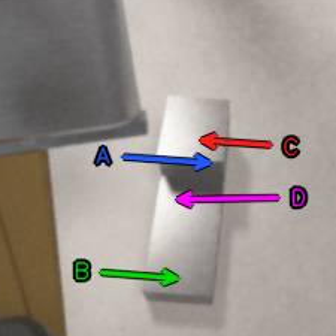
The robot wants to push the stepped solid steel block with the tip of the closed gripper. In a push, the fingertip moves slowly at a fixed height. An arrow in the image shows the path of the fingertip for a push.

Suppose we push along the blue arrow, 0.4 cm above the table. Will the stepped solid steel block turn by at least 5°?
Yes
